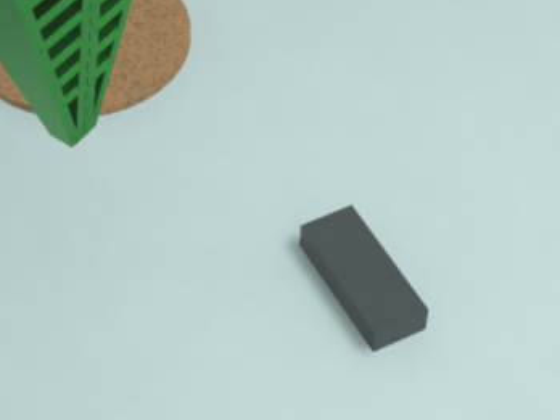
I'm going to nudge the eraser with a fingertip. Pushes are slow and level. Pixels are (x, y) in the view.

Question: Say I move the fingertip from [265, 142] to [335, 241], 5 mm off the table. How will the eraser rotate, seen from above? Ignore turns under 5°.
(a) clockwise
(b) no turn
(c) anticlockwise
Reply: b
